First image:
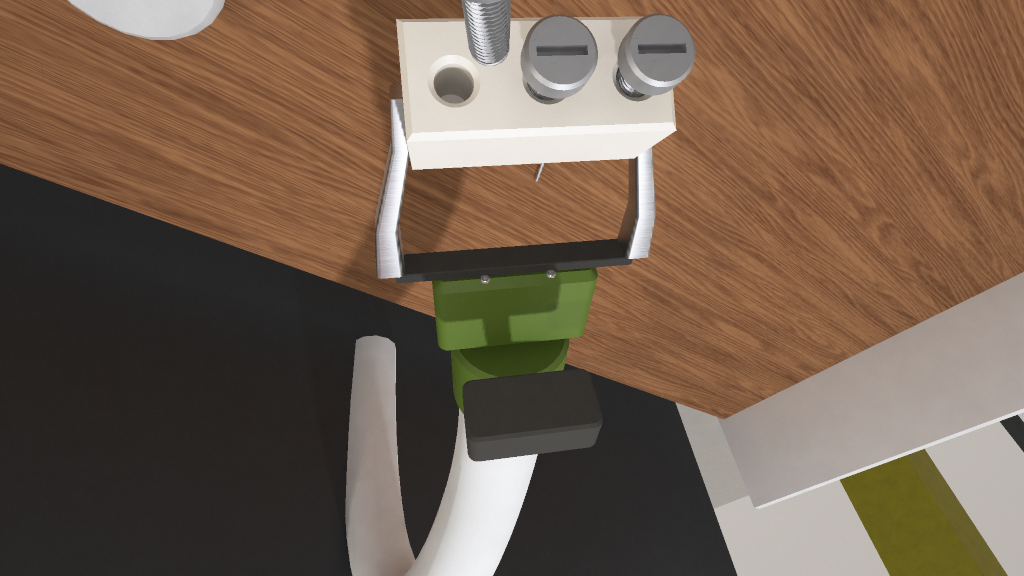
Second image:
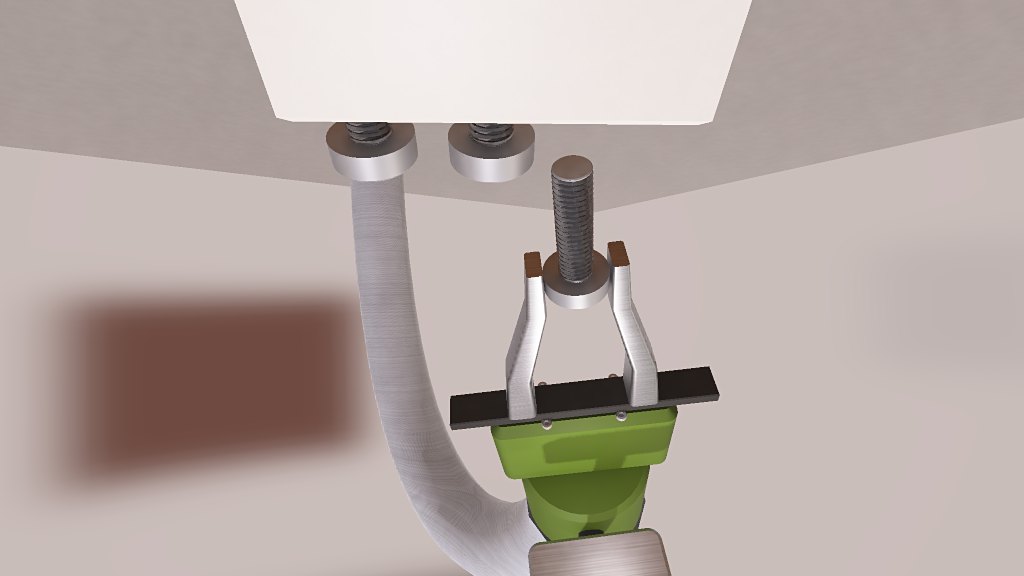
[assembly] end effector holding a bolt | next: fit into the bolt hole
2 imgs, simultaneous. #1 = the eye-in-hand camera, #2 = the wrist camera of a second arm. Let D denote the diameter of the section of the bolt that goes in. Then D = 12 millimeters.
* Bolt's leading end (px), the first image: (489, 46)
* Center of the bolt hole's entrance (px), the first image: (454, 81)
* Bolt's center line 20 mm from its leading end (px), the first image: (486, 8)
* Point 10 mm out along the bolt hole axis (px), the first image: (455, 68)
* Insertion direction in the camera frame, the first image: [-0.14, 0.00, 0.99]
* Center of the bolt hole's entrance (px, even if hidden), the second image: (619, 88)
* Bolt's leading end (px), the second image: (571, 166)
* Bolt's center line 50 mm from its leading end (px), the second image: (576, 284)
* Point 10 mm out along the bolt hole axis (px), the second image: (613, 125)
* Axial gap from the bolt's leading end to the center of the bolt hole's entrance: 23 mm
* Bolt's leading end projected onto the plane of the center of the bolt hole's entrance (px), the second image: (581, 87)
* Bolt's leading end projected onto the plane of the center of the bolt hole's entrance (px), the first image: (482, 78)
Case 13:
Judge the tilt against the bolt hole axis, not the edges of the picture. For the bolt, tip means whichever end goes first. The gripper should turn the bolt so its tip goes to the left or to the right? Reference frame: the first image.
So the tip goes to the left.
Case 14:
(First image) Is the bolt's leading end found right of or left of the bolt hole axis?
Right
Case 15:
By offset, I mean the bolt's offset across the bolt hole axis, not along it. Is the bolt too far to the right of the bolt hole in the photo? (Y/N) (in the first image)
Y
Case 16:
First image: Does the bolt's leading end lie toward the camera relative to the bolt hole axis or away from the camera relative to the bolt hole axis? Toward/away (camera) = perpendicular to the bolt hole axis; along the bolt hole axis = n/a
Away
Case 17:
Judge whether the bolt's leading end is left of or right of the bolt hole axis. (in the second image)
Left
